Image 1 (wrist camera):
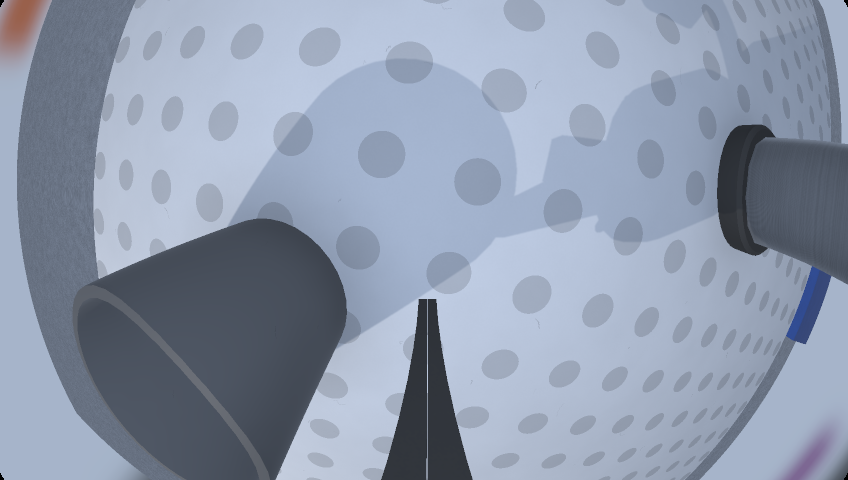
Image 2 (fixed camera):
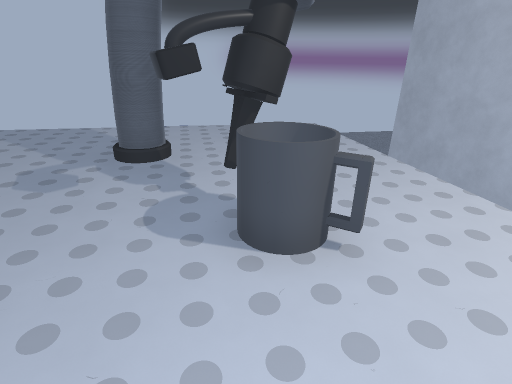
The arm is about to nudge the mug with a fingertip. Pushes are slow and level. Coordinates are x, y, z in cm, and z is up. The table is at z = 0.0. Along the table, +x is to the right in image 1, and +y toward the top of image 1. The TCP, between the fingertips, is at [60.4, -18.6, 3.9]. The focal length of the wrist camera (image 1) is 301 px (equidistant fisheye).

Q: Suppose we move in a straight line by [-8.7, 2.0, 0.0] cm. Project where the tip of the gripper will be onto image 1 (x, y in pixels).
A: [205, 250]

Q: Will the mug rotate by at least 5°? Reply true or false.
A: true

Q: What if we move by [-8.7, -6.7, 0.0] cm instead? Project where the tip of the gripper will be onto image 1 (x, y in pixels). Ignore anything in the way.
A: [253, 415]

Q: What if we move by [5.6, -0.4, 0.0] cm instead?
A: [576, 314]
